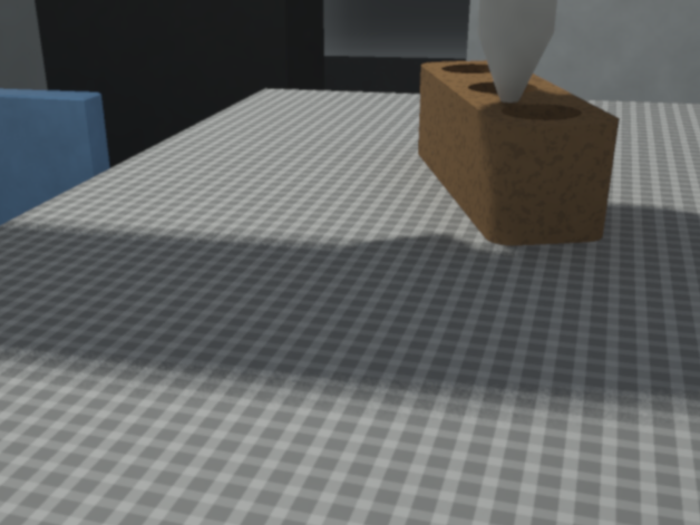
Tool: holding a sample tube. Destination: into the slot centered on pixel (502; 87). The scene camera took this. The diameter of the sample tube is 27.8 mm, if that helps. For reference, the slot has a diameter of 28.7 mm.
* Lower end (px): (509, 100)
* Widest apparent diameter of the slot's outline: 69 px
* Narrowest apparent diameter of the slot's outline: 12 px
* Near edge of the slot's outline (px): (501, 93)
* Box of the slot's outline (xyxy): [468, 81, 537, 93]
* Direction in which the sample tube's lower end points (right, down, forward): [0.03, 0.90, 0.44]
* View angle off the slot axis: 79.9°
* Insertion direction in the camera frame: [0.03, 0.90, 0.44]
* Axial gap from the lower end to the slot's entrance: 1.1 mm
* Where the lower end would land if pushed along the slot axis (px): (509, 103)
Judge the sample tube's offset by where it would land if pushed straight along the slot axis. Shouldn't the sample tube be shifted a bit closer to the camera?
No
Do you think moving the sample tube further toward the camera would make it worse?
Yes
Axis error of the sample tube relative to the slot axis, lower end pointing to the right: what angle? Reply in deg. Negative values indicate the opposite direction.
0.0
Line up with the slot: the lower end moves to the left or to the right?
Left
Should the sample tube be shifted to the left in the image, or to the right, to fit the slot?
It should be shifted to the left.
